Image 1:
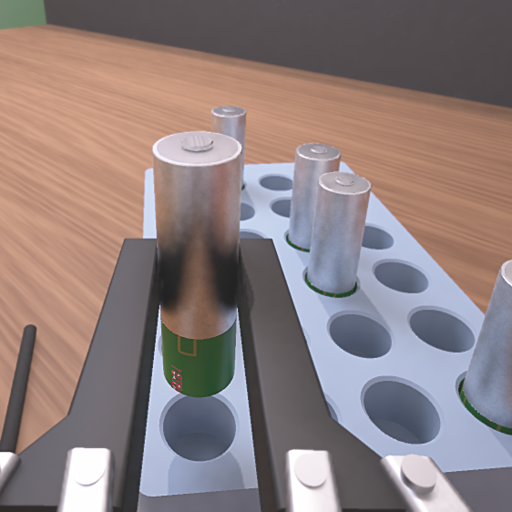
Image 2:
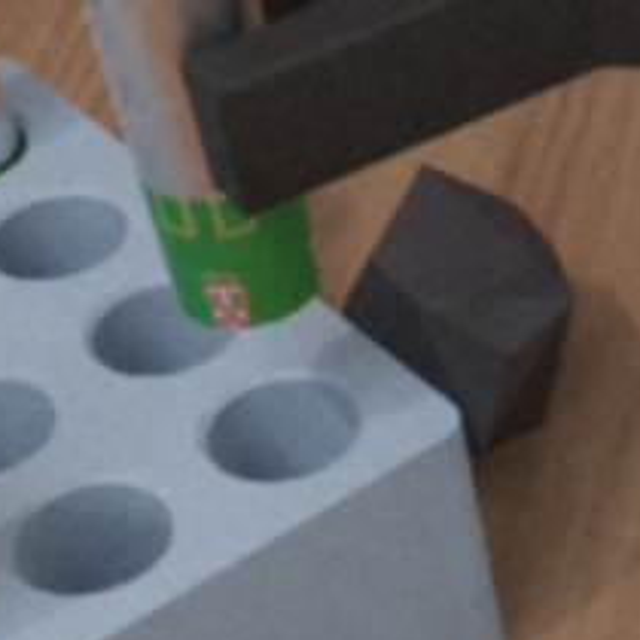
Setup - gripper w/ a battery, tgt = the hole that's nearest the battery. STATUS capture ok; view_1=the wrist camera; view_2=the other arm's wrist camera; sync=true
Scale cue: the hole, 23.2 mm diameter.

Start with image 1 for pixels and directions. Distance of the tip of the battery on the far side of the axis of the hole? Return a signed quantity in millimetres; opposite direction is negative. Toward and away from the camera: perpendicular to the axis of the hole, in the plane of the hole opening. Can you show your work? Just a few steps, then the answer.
Image 1: leading end at (198, 367), hole at (199, 422)
Image 2: leading end at (249, 283), hole at (282, 424)
Let g be the gap along the axis, d the offset away from image 1's camera, and s the offset to the right in image 1
s ≈ -0.1 mm
In image 1 it looks 14.2 mm out along the axis: 0.6 g + 0.8 d = 14.2
In image 2 it looks 19.6 mm out along the axis: 0.78 g - 0.2 d + 0.6 s = 19.6
Solving: g = 25.0 mm, d = -1.0 mm
Answer: -1.0

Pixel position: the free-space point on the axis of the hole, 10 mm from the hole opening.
(199, 400)

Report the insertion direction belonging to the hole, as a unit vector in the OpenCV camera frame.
[0.01, 0.91, 0.41]

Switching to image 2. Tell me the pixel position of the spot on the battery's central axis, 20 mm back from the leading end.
(215, 159)

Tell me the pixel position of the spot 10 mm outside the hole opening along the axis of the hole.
(267, 371)

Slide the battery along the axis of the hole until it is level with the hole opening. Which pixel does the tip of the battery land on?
(288, 421)

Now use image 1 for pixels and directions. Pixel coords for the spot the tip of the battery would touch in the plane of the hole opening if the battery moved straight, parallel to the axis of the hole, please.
(199, 425)

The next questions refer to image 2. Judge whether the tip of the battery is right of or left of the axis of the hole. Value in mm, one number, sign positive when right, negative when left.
1.0
